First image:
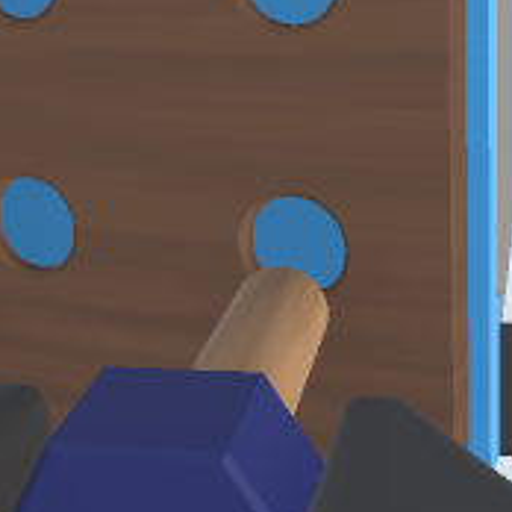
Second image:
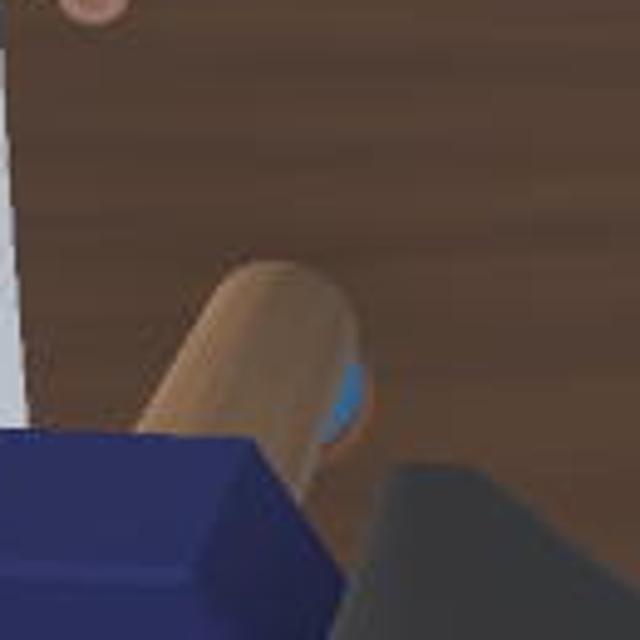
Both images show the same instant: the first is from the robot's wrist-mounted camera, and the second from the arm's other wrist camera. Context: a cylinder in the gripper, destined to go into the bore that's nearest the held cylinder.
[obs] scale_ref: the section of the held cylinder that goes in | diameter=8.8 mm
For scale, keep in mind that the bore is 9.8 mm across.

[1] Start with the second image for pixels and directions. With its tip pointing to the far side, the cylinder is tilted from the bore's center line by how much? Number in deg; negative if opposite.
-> 0

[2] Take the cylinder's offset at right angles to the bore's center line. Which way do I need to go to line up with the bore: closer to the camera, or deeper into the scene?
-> Deeper into the scene.

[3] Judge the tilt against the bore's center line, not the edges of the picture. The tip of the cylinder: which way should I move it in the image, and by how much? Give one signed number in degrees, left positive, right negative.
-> 11°

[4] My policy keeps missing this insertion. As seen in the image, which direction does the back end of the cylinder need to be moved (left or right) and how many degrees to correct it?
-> Right, 11 degrees

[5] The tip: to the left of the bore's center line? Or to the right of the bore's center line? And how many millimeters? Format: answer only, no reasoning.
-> 0.4 mm right
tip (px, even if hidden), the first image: (283, 307)
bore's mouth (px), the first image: (293, 249)
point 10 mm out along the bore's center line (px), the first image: (255, 282)
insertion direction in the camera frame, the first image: [0.19, -0.15, 0.97]
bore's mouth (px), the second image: (281, 390)
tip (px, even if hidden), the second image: (283, 327)
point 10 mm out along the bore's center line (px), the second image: (286, 454)
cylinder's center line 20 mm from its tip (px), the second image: (219, 463)
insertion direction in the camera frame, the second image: [-0.19, -0.13, 0.97]
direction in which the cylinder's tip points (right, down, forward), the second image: [0.00, -0.15, 0.99]
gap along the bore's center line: 2.8 mm
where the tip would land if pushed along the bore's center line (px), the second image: (282, 312)
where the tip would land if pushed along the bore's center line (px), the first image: (292, 298)

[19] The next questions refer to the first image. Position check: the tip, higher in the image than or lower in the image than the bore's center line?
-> lower

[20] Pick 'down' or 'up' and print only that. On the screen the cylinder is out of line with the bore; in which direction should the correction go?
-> up
